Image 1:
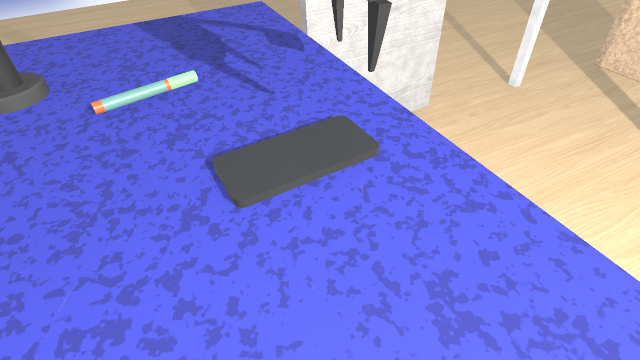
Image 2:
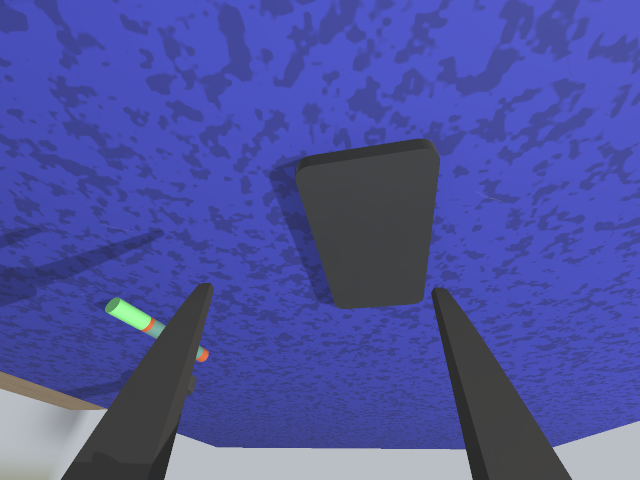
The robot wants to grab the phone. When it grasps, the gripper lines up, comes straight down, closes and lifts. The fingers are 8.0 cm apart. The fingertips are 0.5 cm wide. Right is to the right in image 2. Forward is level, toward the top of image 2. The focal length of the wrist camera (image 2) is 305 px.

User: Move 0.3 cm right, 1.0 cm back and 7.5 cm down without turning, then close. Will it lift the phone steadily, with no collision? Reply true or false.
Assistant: false

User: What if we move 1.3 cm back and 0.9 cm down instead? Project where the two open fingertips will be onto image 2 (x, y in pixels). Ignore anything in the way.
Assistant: [227, 282] and [419, 286]
